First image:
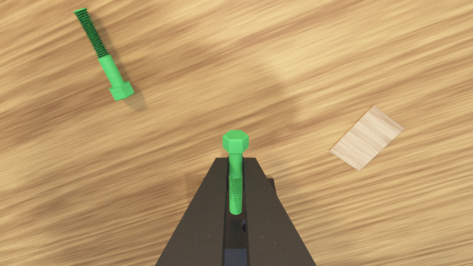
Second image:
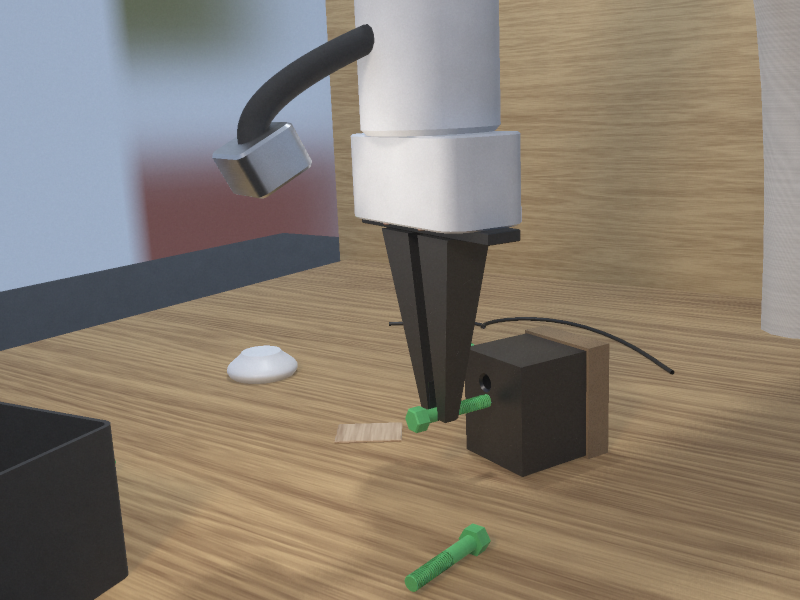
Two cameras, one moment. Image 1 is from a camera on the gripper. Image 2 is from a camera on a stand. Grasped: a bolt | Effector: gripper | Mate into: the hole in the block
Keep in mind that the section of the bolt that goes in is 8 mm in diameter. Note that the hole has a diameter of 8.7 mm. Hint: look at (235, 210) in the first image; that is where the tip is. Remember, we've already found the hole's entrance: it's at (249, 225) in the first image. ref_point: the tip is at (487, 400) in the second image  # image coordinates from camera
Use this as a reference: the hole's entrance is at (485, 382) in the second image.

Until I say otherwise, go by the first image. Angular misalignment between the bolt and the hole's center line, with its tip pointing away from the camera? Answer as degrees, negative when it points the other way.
0

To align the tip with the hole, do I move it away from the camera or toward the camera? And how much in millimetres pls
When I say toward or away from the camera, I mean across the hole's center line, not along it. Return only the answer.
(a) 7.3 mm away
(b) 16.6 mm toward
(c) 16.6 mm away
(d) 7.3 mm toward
d
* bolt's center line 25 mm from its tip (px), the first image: (235, 177)
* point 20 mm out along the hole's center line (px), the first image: (250, 200)
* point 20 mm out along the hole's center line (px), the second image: (458, 389)
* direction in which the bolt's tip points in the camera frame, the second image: [0.84, -0.15, 0.53]
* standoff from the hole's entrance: 5.2 mm
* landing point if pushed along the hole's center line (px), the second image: (494, 398)
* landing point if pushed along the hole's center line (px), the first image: (235, 216)
